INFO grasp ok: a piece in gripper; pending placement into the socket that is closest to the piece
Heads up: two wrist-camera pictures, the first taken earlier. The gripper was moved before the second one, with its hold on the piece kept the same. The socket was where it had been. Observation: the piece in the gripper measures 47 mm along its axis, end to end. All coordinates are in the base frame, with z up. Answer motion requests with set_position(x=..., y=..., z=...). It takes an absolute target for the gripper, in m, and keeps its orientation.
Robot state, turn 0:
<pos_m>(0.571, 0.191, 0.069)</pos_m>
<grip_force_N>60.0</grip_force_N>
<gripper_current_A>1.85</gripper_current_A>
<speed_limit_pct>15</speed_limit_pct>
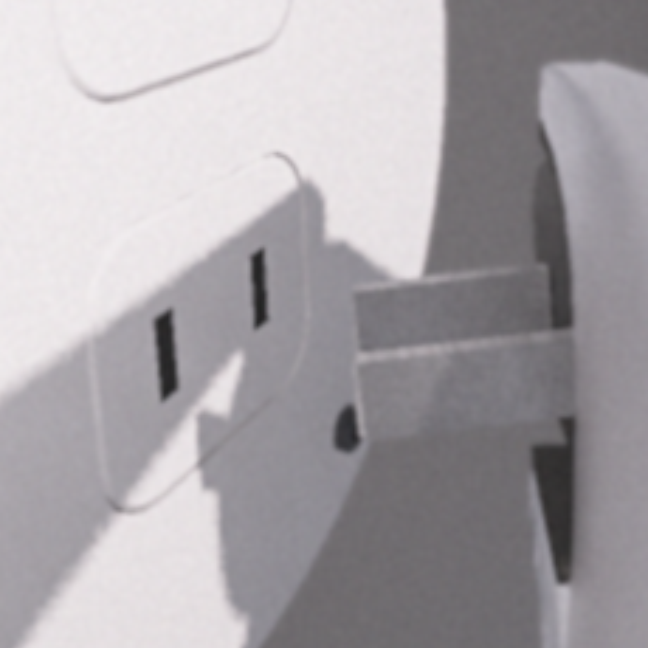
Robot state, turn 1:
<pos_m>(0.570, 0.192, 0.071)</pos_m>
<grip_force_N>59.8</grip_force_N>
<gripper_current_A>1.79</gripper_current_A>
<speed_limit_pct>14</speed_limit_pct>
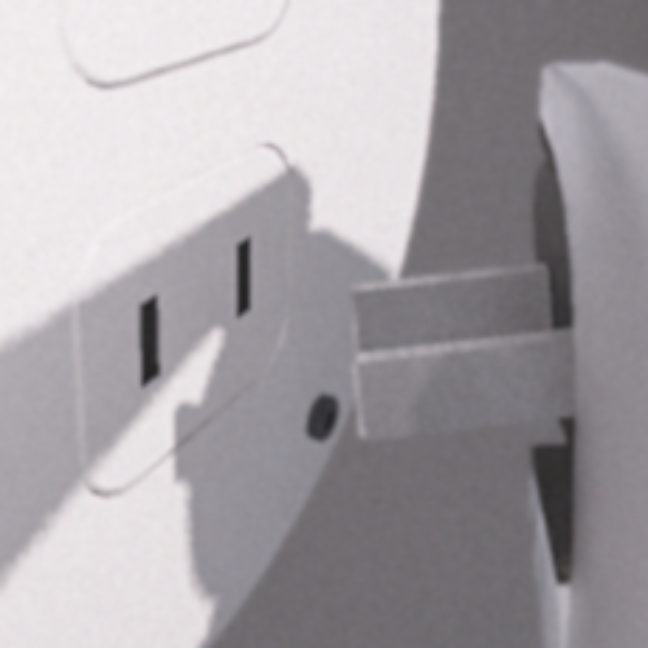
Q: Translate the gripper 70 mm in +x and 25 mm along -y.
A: set_position(x=0.640, y=0.167, z=0.071)
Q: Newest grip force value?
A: 59.8 N
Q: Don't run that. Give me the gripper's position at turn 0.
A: (0.571, 0.191, 0.069)
